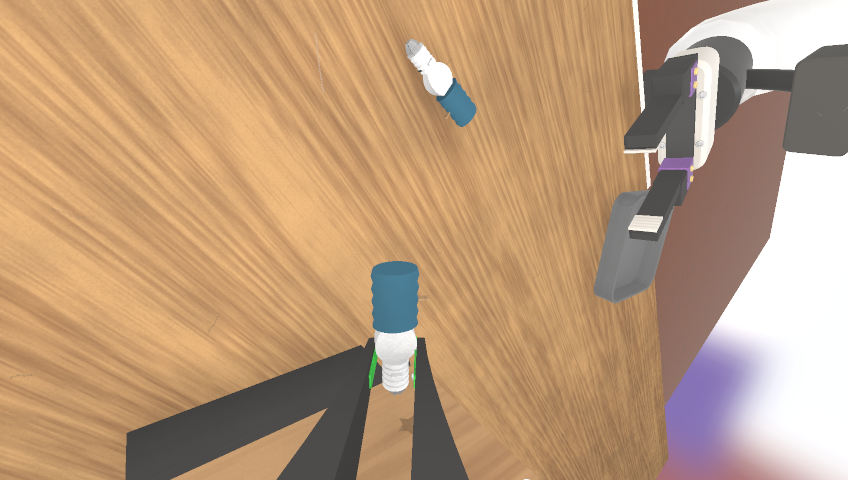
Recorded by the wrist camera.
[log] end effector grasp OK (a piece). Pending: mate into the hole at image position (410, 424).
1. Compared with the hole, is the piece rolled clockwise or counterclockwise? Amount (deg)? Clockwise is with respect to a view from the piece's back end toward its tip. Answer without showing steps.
clockwise, 26°
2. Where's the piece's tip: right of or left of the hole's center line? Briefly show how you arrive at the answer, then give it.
Tip at (395, 392), hole at (410, 424)
Gap along the axis ≈ 7.3 mm
Pushed straight in, it lands at (395, 407)
Its miss has a component of 14.7 px left
Scale that way ≈ 2.61 px/mm
Offset = 14.7 / 2.61 = 5.6 mm
Answer: left
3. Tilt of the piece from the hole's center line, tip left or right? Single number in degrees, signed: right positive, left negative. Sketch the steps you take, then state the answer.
Tip at (395, 392)
50 mm back along its center line: (395, 280)
If it were straight, that would be at (395, 274)
The difference has a component of 0.1 px left
At about 2.96 px/mm, that's 0.1 / 2.96 = 0.0 mm
Its back end leans asin(0.0 / 50) = 0° that way
Answer: 0
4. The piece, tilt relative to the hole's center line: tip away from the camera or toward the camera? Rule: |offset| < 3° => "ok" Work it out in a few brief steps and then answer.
If it were straight, the piece would be seen about 48° from end-on
It's seen about 44° from end-on
Its back end leans 48 - 44 = 4° toward the camera, so its tip points away from the camera
Answer: away
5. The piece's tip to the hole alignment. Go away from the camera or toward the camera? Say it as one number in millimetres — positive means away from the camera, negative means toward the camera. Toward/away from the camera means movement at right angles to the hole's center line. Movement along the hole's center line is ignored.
-8.8
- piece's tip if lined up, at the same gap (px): (410, 409)
